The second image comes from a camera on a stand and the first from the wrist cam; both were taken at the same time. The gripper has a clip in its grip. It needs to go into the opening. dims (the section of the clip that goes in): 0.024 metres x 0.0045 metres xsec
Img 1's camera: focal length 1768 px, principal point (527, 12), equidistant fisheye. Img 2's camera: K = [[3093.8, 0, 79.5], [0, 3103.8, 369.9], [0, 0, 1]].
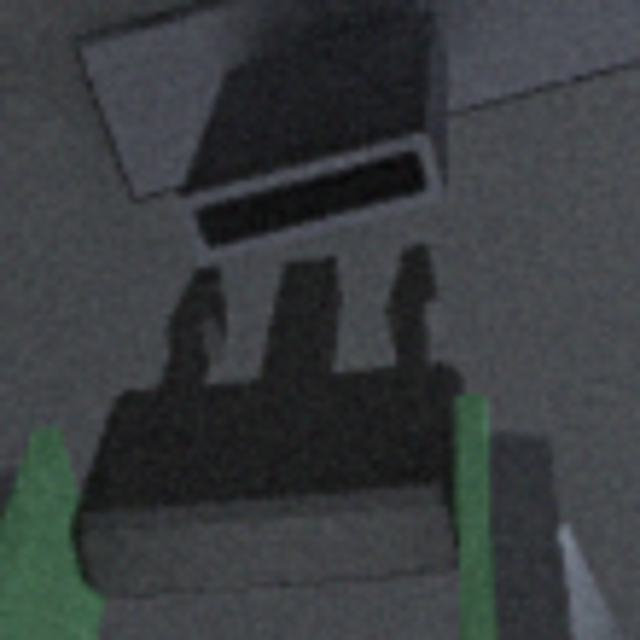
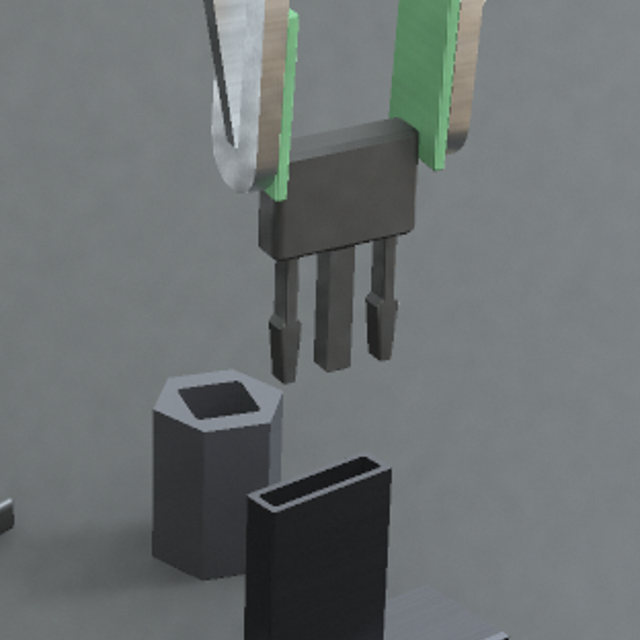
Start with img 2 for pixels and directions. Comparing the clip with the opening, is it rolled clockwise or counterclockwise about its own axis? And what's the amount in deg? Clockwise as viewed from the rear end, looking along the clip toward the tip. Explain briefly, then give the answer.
Across its tip, its midline runs from (277, 379) to (385, 353)
Matched to the opening, that would run from (283, 383) to (379, 349)
So it's rolled about 10° clockwise
So: 10 degrees clockwise
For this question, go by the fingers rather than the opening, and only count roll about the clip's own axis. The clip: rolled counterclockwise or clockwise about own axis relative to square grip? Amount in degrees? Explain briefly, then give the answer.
Across its tip, its midline runs from (277, 379) to (385, 353)
Square in the fingers, that would run from (277, 379) to (385, 354)
So it's rolled about 1° counterclockwise
So: 1 degree counterclockwise
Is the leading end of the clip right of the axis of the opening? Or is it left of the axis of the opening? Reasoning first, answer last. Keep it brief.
Tip at (331, 366), opening at (320, 481)
Gap along the axis ≈ 21.5 mm
Pushed straight in, it lands at (327, 474)
Its miss has a component of 7.3 px right
Scale that way ≈ 5.68 px/mm
Offset = 7.3 / 5.68 = 1.3 mm
So: right
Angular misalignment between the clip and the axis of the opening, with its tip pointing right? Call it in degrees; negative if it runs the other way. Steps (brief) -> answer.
Tip at (331, 366)
30 mm back along its center line: (337, 208)
If it were straight, that would be at (337, 208)
The difference has a component of 0.0 px right
At about 5.93 px/mm, that's 0.0 / 5.93 = 0.0 mm
Its rear end leans asin(0.0 / 30) = 0° that way
So: 0
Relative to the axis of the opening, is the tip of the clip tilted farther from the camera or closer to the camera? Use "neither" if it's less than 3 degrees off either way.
neither
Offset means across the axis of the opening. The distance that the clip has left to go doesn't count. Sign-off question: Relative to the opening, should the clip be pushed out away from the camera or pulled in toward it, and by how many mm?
In toward the camera, 2.4 mm
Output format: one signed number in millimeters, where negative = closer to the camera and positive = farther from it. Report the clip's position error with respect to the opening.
2.4
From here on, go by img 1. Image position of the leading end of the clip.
(313, 278)
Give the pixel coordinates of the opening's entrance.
(309, 200)
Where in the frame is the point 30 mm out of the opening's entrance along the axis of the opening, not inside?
(282, 338)
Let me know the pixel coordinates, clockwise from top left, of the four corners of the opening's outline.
(190, 208), (417, 147), (431, 191), (206, 250)
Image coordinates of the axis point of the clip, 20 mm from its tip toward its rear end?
(294, 387)
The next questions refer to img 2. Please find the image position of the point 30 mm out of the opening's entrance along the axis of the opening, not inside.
(325, 328)
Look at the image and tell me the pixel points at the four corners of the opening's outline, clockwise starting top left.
(257, 495), (364, 455), (382, 466), (274, 507)
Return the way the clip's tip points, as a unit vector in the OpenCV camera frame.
[0.00, 0.89, 0.46]
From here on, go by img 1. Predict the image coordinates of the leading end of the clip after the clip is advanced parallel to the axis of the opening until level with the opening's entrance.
(330, 185)
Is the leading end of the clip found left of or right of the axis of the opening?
right
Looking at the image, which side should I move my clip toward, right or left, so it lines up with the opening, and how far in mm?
Left, 1.8 mm
